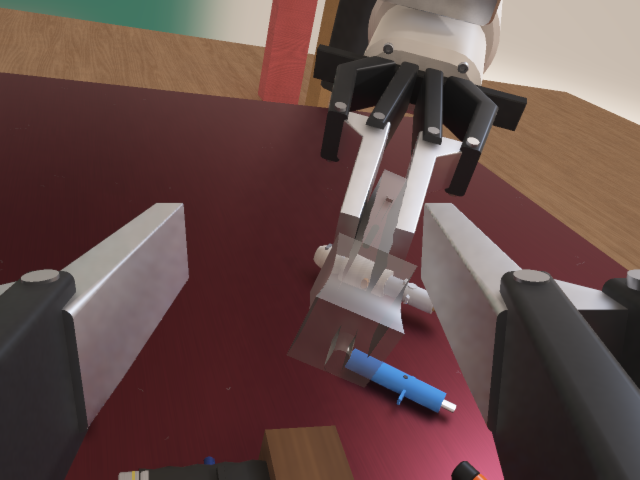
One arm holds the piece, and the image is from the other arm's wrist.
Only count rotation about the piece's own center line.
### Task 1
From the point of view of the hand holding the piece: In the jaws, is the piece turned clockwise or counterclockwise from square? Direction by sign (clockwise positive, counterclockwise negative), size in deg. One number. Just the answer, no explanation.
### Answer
-10
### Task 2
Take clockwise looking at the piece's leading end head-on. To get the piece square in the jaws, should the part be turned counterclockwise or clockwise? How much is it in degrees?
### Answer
counterclockwise, 10°
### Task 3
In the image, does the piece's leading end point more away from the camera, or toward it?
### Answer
toward
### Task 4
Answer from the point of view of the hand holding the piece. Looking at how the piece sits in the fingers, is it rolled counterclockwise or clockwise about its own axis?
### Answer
counterclockwise
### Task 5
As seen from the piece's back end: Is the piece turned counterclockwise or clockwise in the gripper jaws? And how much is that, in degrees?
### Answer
counterclockwise, 10°
